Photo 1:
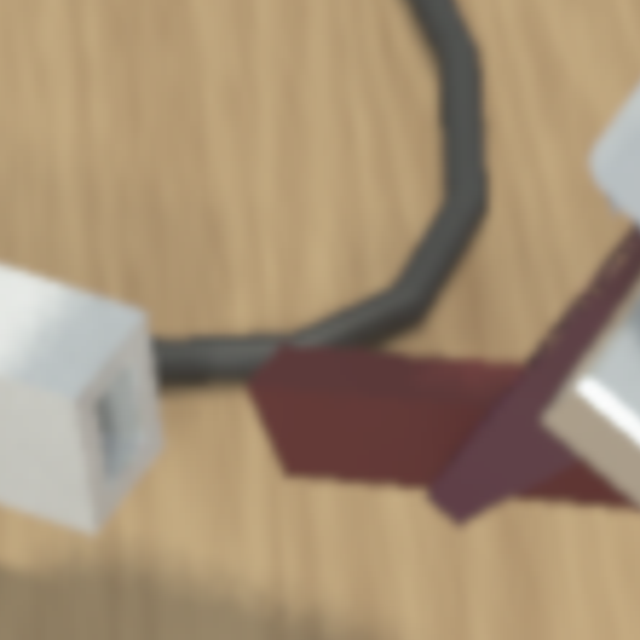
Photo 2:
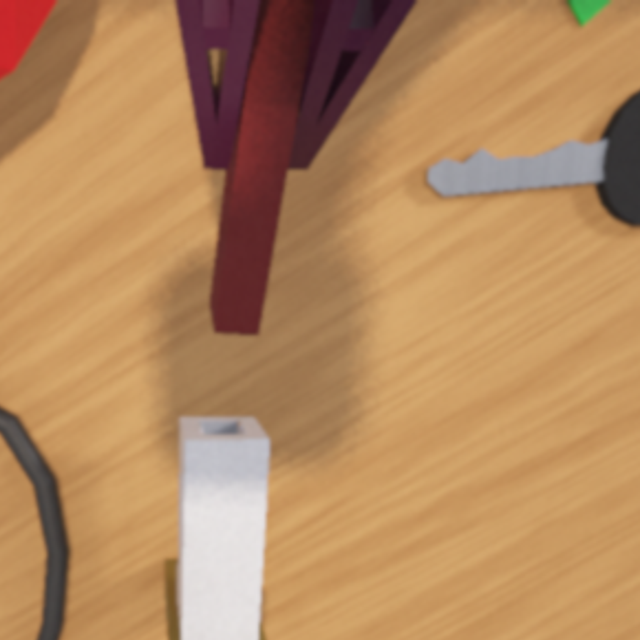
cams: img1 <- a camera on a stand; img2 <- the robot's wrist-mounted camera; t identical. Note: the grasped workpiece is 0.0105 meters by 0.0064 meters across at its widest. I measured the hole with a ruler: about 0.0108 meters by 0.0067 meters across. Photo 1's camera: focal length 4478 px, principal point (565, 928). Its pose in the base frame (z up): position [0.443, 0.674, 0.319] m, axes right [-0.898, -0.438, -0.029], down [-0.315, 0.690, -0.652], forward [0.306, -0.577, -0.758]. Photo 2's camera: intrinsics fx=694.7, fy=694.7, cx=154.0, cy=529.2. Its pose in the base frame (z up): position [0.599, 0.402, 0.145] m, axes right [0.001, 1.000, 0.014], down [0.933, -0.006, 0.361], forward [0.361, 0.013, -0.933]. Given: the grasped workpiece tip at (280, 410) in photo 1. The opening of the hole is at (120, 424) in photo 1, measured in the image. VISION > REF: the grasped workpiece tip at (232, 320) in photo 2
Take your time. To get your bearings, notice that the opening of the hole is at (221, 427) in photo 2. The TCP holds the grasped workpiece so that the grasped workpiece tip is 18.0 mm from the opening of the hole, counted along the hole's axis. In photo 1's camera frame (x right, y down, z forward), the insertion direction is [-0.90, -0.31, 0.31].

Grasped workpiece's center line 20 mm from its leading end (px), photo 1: (453, 425)
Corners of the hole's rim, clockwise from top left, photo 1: (131, 359), (143, 443), (108, 488), (96, 403)
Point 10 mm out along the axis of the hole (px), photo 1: (212, 453)
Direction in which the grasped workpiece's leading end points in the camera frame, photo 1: [-0.81, -0.13, 0.57]
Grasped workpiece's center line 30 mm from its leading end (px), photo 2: (268, 81)
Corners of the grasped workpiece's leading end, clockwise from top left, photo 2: (208, 304), (250, 307), (258, 337), (213, 334)
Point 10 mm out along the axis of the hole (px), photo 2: (223, 367)
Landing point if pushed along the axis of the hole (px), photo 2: (228, 439)
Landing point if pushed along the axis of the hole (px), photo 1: (109, 356)
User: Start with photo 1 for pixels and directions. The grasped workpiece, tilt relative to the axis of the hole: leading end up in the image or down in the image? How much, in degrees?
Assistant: Down, 10°
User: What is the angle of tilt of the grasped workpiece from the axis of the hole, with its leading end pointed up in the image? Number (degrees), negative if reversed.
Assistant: -10
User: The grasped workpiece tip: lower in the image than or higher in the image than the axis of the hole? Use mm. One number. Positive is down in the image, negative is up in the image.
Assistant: -5.7
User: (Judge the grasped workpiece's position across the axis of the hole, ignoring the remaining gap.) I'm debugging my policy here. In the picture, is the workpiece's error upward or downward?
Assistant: Upward
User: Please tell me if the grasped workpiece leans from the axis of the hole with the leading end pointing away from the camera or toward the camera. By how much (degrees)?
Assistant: Away, 17°
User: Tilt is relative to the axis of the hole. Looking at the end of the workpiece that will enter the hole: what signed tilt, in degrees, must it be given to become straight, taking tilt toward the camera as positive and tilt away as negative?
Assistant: 17°
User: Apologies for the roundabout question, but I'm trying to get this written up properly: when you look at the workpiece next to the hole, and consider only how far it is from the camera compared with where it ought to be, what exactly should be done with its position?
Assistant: Move it farther from the camera
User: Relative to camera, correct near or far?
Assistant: Far
